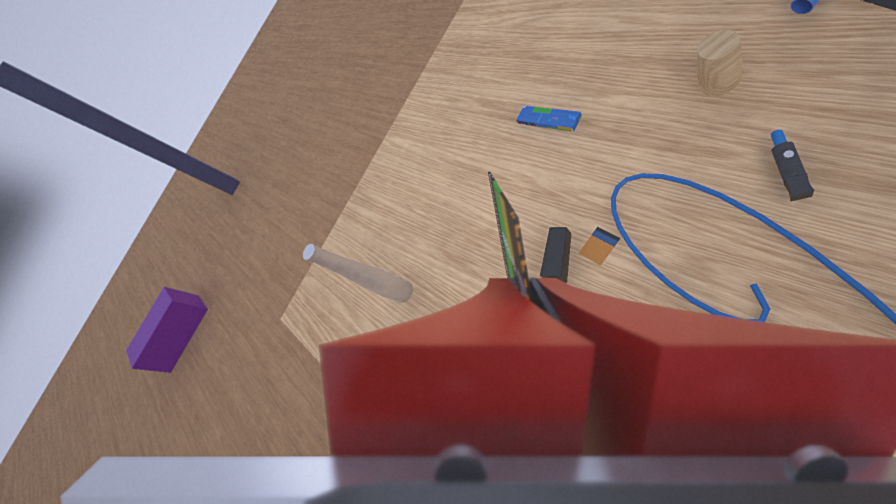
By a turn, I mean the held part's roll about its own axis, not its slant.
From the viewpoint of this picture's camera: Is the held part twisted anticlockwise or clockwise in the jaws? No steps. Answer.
anticlockwise

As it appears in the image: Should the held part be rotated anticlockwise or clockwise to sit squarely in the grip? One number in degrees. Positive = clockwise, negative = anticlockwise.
12

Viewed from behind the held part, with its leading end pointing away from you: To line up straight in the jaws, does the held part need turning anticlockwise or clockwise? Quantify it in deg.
clockwise, 12°

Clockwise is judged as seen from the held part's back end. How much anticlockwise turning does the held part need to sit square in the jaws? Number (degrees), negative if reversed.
-12
